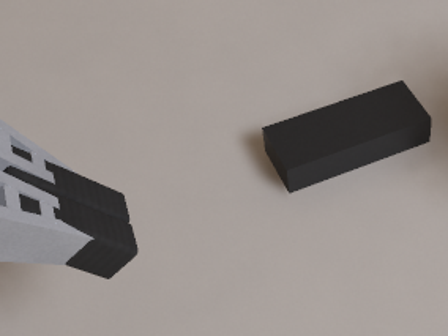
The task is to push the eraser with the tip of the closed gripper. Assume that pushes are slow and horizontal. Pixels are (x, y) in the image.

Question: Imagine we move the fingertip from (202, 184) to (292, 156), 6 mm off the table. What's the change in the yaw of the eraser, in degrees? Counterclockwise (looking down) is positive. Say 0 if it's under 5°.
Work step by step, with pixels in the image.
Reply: In the image, it goes mostly right.
The center of mass is at (347, 134).
The push's line passes through the center of mass.
Pushing right, through the center of mass, slides it with almost no turn.
Answer: 0
